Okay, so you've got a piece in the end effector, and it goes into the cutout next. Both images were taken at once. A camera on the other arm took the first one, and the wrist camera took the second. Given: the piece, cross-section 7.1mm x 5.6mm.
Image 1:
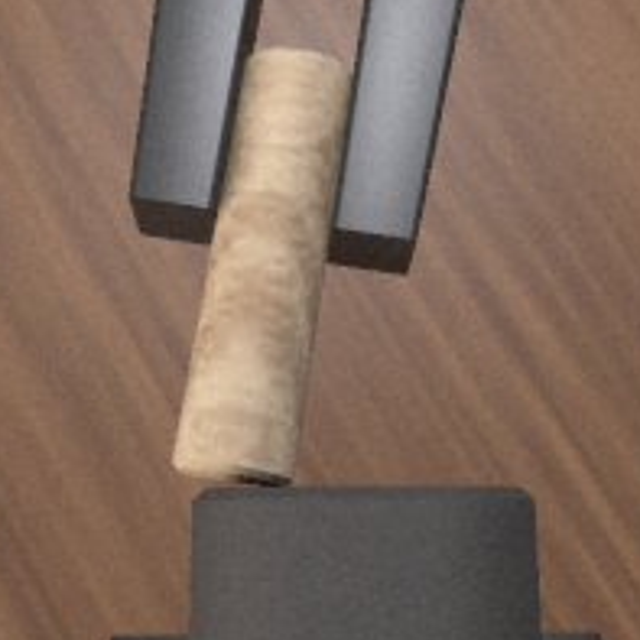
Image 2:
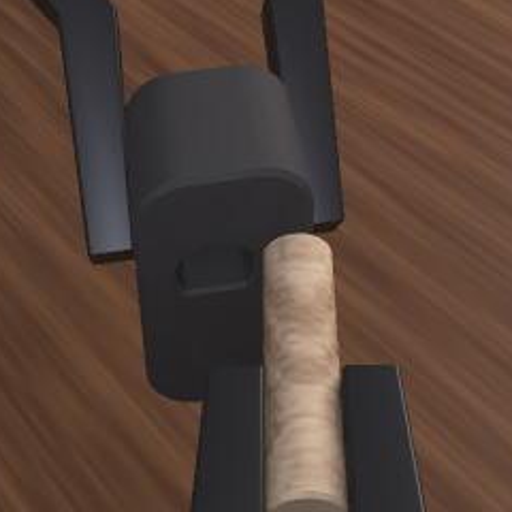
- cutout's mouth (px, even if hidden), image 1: (377, 491)
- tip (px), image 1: (231, 479)
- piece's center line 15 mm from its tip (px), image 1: (273, 224)
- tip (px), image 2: (297, 251)
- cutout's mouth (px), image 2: (215, 273)
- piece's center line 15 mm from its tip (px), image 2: (302, 393)
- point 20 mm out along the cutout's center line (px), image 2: (242, 460)
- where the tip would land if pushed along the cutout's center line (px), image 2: (296, 246)
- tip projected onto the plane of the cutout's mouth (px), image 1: (231, 491)
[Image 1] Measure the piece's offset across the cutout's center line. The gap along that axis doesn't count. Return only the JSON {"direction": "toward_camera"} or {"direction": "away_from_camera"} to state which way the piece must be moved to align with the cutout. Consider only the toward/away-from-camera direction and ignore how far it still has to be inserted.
{"direction": "away_from_camera"}
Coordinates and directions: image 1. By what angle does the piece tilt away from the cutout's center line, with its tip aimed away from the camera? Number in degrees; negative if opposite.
-5
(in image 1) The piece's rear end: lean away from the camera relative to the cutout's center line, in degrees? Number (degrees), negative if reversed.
5
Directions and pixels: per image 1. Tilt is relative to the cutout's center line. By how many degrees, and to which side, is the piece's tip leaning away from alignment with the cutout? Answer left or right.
9 degrees, left
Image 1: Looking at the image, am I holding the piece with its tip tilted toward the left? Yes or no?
Yes
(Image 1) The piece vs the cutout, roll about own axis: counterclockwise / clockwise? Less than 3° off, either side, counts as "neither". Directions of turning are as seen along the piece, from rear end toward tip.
clockwise
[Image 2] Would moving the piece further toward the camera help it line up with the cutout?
No
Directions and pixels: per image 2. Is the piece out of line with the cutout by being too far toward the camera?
Yes
